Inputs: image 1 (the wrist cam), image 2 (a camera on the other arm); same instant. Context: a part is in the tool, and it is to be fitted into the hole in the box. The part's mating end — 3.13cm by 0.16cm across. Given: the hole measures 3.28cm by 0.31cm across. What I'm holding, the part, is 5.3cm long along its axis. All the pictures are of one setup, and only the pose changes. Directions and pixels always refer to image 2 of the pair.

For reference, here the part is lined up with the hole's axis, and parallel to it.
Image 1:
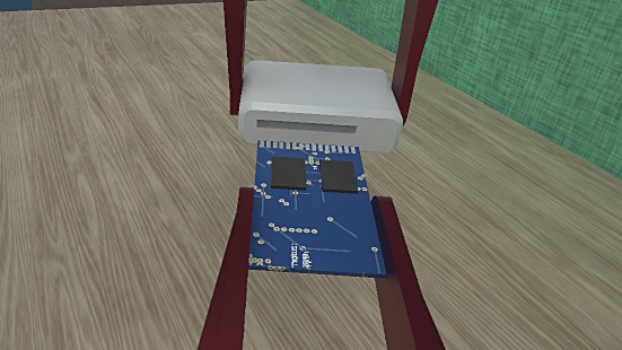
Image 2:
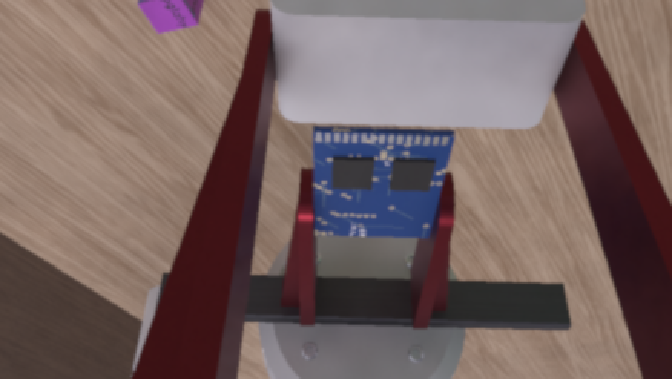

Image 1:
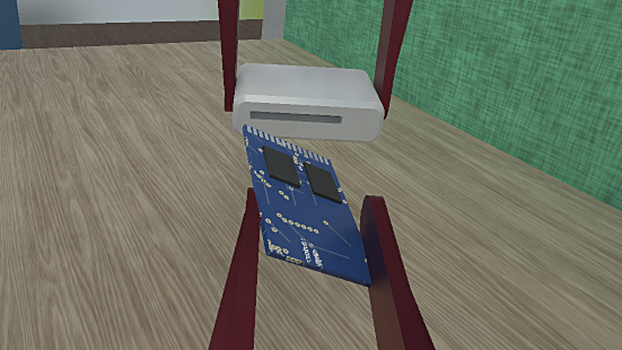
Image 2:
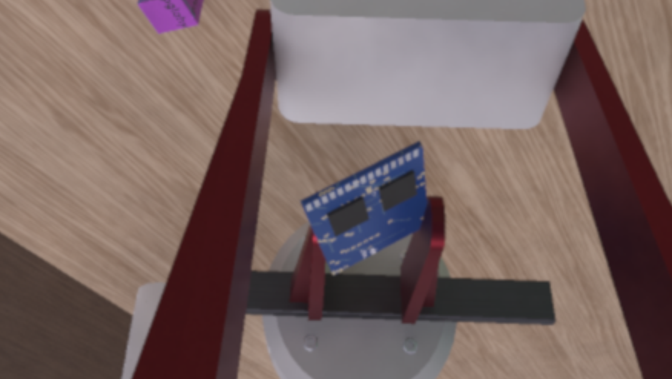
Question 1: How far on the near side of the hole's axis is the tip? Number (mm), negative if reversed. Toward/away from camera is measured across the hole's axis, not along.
3
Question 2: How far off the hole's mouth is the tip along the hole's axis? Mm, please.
25 mm

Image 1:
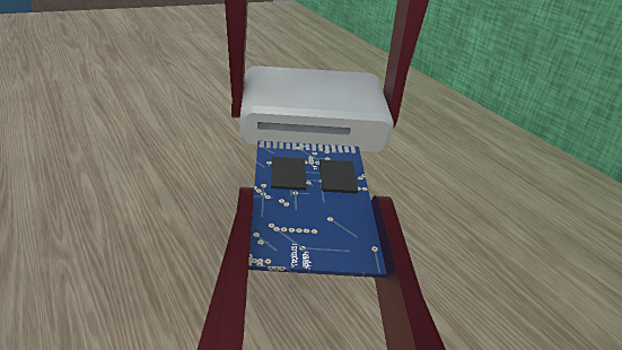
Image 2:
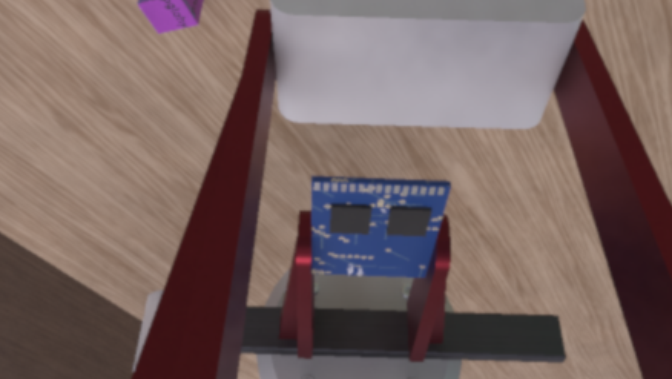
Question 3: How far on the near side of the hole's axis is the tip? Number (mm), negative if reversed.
7
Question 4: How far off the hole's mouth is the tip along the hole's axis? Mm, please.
21 mm

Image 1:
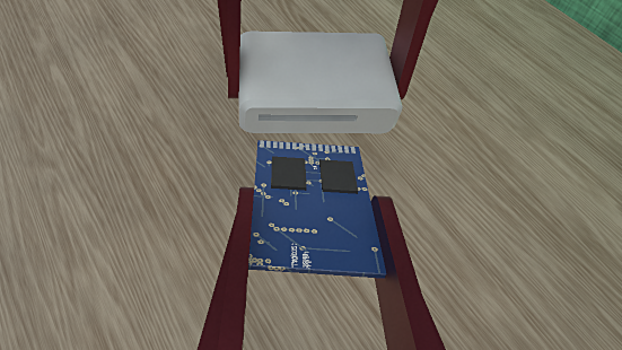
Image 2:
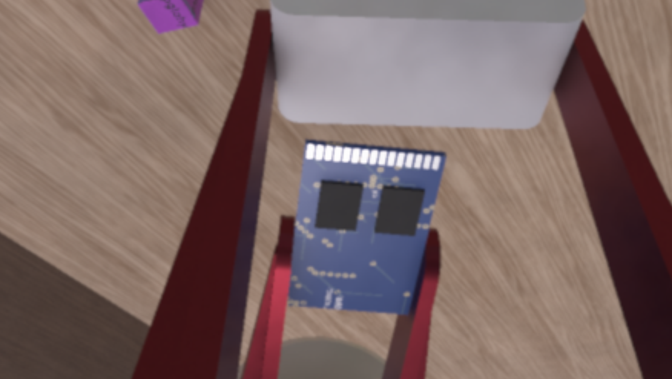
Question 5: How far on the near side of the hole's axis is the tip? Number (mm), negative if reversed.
3
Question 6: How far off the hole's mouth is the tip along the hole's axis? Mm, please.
14 mm

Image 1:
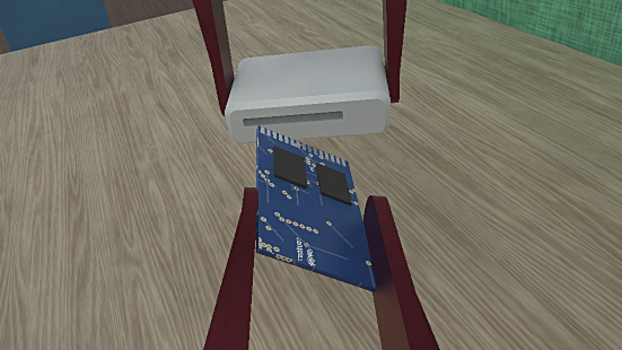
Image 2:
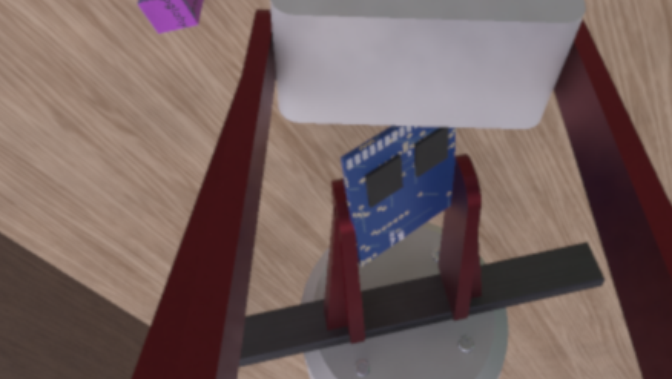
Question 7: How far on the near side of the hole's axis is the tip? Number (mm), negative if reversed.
-3
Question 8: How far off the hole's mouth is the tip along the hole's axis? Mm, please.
12 mm

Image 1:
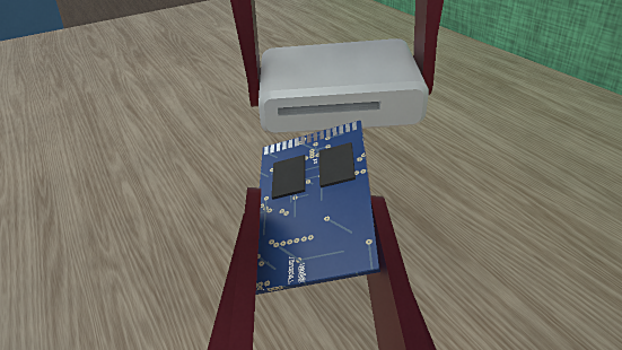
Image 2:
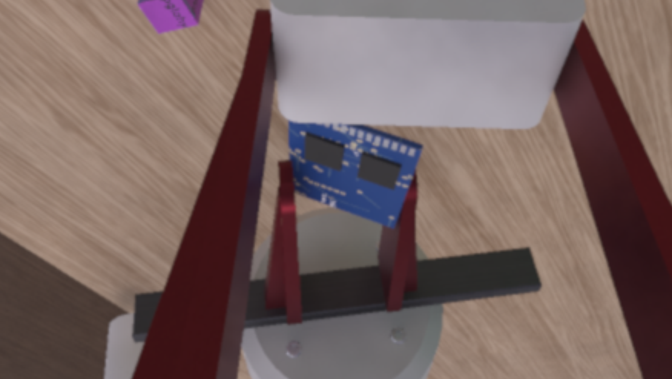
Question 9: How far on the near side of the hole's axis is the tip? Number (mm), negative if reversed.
-1
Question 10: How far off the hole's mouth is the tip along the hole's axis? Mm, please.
12 mm
